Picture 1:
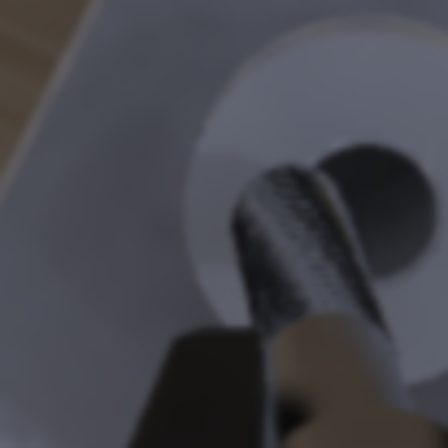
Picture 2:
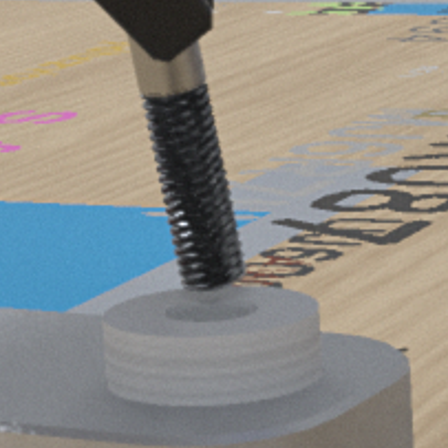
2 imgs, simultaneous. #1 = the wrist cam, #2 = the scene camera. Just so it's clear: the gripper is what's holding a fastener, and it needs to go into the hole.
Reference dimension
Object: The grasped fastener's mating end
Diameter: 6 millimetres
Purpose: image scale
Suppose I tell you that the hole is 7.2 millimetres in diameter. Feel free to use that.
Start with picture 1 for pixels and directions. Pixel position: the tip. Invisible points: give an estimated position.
(289, 216)
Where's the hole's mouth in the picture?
(366, 215)
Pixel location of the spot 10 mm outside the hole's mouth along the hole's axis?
(365, 266)
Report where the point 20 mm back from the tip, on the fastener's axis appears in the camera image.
(335, 393)
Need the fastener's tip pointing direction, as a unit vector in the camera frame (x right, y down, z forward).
[-0.06, -0.42, 0.90]
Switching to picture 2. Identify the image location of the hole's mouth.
(210, 310)
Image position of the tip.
(214, 279)
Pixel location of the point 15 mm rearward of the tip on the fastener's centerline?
(179, 117)
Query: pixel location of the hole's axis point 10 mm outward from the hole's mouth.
(204, 195)
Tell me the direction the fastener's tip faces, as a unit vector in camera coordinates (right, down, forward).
[0.19, 0.93, 0.31]
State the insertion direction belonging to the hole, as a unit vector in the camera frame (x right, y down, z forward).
[0.05, 0.98, 0.18]
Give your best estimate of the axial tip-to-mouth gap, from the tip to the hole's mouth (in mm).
1.8 mm
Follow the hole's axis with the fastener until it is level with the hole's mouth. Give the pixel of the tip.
(215, 299)
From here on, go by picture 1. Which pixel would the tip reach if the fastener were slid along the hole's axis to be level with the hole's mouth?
(290, 207)
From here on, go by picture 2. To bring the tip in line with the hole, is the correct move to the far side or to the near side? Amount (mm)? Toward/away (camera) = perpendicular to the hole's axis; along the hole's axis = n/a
Near side, 3.8 mm
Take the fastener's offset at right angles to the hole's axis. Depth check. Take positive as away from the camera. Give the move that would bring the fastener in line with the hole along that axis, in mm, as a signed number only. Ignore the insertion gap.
-3.8
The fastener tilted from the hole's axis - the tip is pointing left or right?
Right
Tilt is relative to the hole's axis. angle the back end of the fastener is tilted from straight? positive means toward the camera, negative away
+8°
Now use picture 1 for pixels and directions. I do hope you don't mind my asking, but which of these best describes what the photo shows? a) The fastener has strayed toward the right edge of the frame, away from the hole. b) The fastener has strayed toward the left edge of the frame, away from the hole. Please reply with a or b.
b
